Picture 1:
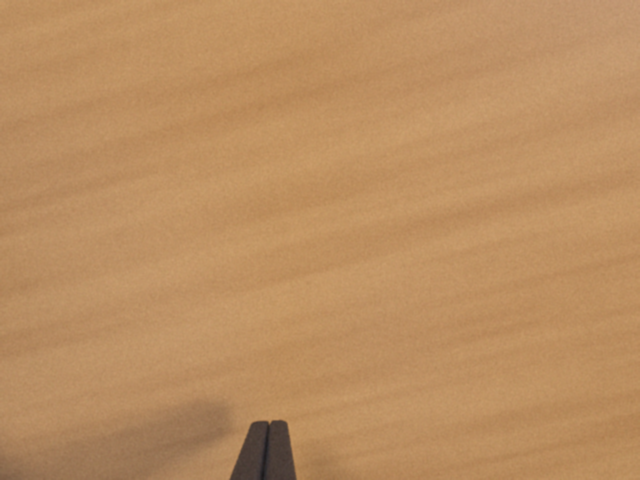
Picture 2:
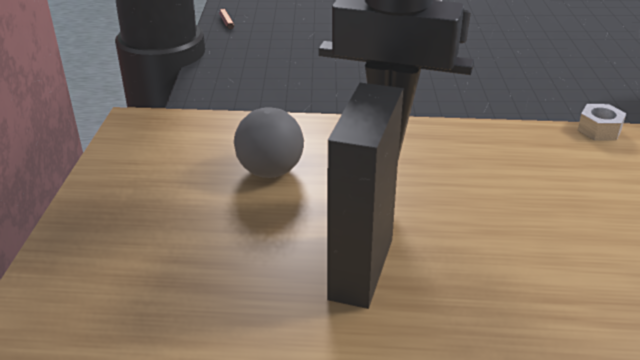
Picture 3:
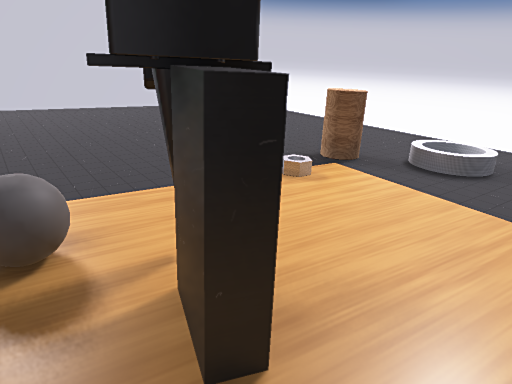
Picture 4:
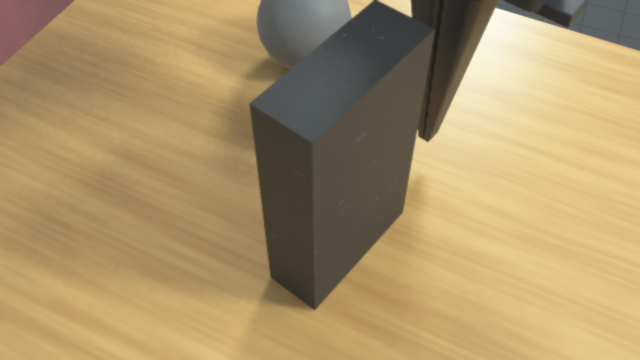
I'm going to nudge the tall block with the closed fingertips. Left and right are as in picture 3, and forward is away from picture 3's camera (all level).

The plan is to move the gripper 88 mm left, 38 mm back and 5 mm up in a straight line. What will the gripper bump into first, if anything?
The ball
